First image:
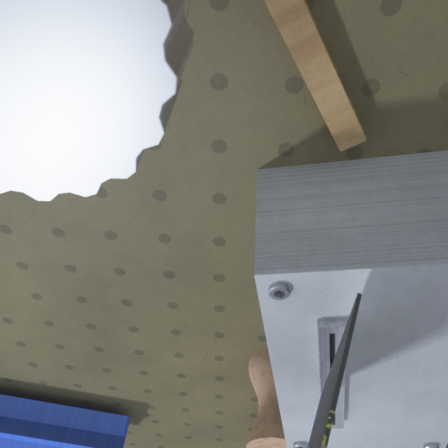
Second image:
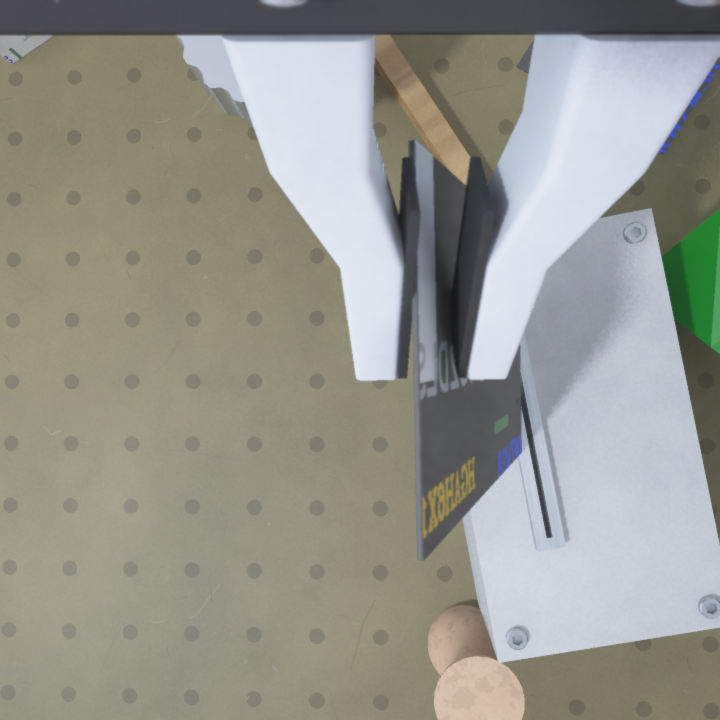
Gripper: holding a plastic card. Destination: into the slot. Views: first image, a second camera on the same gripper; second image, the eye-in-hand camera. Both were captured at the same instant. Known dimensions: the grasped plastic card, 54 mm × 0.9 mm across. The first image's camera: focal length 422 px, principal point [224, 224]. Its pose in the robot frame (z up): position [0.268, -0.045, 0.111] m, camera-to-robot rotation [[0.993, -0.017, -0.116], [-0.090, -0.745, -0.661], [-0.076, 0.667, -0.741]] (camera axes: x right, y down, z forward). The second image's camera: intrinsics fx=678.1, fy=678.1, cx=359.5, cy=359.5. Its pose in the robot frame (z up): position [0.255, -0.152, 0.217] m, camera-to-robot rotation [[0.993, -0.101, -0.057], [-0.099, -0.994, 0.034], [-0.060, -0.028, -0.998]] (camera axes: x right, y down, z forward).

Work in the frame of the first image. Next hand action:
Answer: Tilt the plastic card's rear end 19° to the right, pivoting on its tip. Twist it 10° anticlockwise, as seen from its rear end. Shift the plastic card 2.6 mm to the left and 21.0 mm further from the camera. Then guide it straight in.
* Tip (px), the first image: [338, 352]
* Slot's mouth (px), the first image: [332, 385]
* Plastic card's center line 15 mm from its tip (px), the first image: [324, 406]
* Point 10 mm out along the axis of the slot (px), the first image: [336, 419]
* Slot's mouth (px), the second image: [528, 428]
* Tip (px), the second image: [518, 343]
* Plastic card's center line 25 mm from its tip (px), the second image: [500, 344]
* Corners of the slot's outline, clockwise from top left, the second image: [505, 324], [511, 322], [552, 534], [545, 535]
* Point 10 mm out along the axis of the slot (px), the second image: [536, 431]
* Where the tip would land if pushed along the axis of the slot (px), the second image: [517, 343]
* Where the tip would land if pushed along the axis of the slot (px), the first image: [337, 346]
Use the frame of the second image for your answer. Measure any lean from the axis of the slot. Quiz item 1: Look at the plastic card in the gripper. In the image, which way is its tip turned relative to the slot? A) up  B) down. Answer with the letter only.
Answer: A
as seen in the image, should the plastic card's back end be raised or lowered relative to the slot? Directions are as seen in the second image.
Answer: it should be raised.
